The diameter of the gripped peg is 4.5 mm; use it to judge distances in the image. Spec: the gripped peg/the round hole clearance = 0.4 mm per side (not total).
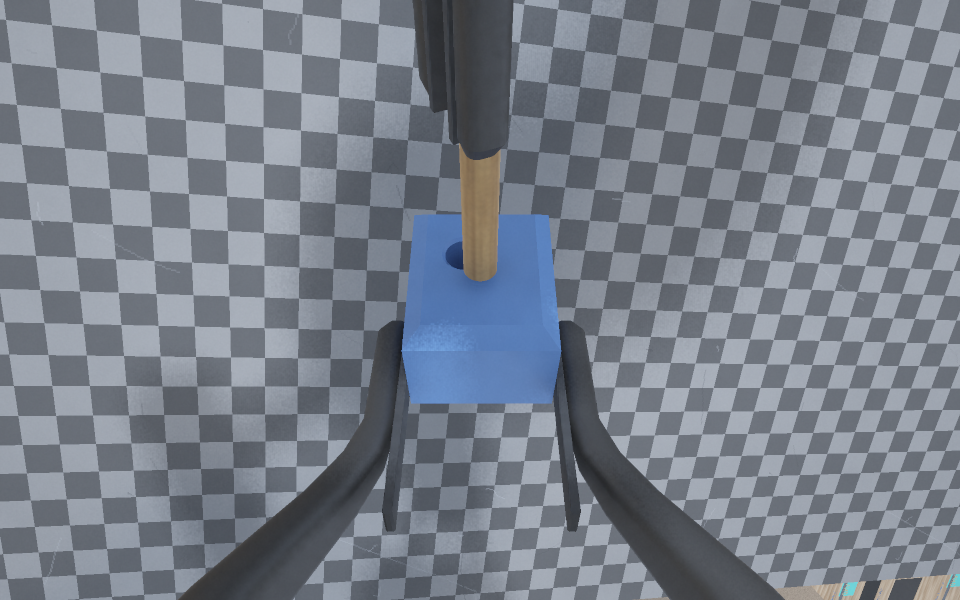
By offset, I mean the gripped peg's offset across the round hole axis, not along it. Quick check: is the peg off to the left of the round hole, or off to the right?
It's off to the right.

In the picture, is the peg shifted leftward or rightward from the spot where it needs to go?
It's shifted rightward.

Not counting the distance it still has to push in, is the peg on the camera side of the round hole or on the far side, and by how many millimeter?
On the camera side, 4 mm.

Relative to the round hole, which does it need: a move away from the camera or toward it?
away
